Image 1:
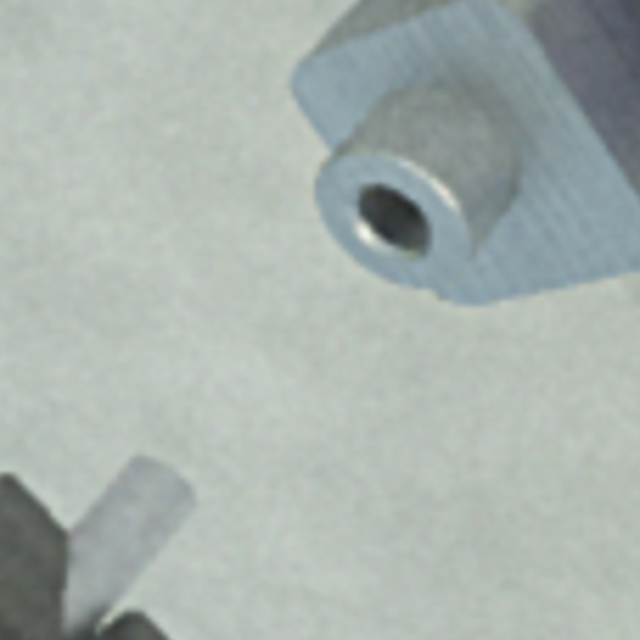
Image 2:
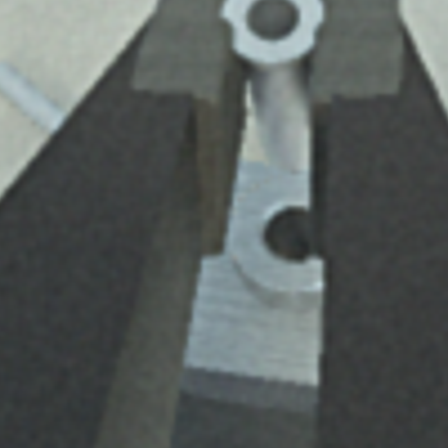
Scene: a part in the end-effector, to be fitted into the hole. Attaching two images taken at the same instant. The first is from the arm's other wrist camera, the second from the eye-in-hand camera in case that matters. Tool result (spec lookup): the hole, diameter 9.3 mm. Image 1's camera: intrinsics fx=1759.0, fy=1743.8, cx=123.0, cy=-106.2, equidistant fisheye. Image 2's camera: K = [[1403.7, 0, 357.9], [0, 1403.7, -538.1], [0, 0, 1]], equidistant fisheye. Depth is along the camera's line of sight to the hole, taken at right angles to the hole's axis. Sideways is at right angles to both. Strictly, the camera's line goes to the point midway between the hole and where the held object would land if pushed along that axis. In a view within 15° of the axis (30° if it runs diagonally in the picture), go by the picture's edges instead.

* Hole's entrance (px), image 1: (389, 222)
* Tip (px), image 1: (163, 483)
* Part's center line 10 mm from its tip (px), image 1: (102, 556)
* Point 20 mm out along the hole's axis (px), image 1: (296, 337)
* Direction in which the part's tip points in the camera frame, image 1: [0.58, -0.52, 0.63]
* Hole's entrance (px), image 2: (294, 231)
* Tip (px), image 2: (291, 142)
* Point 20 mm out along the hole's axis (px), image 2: (288, 189)
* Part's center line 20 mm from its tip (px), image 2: (281, 74)
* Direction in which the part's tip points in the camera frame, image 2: [0.02, 0.78, 0.63]
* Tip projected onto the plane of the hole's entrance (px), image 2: (303, 245)
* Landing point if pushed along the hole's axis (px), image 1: (393, 206)
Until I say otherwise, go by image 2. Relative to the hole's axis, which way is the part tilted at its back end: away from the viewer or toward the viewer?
Away
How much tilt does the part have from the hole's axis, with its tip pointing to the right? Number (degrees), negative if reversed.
1
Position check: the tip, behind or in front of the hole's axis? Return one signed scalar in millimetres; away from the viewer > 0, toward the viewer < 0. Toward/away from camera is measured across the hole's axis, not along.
-2.5
